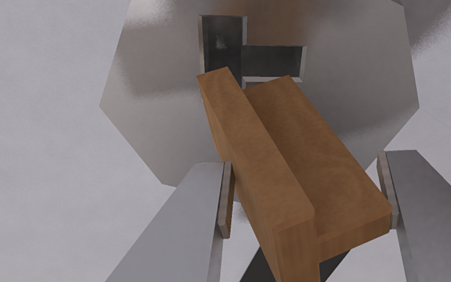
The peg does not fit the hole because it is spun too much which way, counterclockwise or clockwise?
counterclockwise
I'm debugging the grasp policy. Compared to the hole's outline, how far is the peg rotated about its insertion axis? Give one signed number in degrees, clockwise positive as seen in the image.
-9°
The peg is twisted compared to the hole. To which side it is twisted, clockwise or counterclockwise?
Counterclockwise
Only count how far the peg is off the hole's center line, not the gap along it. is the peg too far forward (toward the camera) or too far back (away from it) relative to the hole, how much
too far back, 6.8 mm
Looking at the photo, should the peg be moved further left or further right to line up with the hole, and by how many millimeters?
Further right, 1.7 mm
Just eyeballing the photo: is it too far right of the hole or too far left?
It's too far left.
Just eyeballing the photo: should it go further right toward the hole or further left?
It should go further right.
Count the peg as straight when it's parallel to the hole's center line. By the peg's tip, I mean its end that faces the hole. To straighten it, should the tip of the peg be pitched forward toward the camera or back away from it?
The tip should be pitched forward toward the camera.
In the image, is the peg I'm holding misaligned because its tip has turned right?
No
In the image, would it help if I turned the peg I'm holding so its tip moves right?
Yes
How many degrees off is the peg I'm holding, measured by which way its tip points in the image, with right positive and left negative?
-18°
